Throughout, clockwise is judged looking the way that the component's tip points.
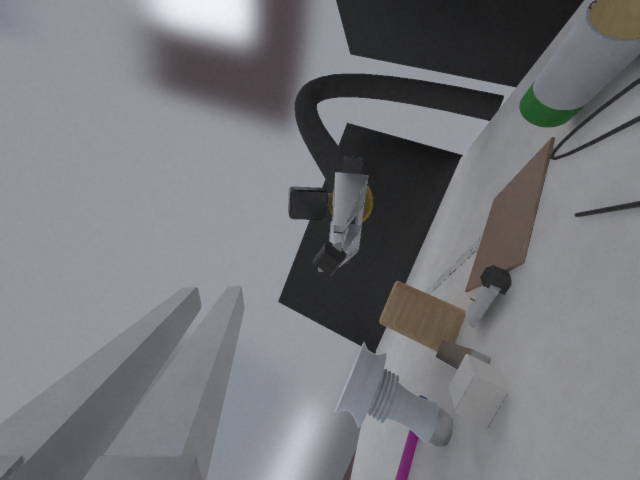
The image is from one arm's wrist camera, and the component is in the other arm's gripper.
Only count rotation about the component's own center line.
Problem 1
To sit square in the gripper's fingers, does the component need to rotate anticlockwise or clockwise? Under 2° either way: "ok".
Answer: Clockwise
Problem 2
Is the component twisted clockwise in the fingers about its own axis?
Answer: No
